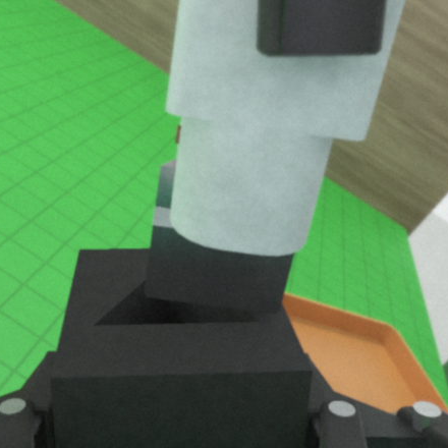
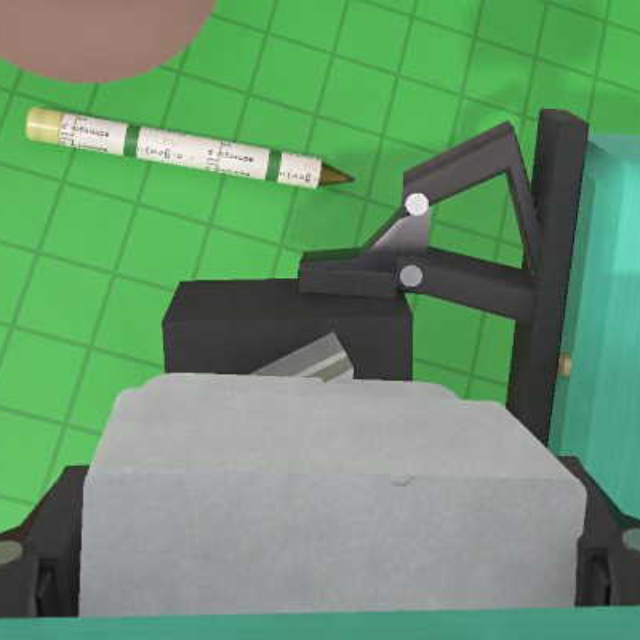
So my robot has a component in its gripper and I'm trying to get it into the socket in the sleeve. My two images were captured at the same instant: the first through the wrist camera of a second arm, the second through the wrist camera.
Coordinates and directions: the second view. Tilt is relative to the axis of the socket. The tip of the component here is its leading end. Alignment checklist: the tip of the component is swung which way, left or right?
left
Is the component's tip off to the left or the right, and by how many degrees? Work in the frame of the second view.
The left, 4.7°
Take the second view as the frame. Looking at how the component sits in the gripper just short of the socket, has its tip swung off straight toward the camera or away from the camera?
Its tip has swung 6.8° away from the camera.
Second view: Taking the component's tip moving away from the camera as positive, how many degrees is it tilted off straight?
6.8°
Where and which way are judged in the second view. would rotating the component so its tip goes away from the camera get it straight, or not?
no
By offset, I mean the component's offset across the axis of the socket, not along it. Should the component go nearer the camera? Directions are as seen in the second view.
No
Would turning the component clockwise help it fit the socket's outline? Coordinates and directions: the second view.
No.
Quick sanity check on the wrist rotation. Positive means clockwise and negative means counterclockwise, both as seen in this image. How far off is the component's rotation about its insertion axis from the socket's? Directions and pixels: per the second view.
5.5°
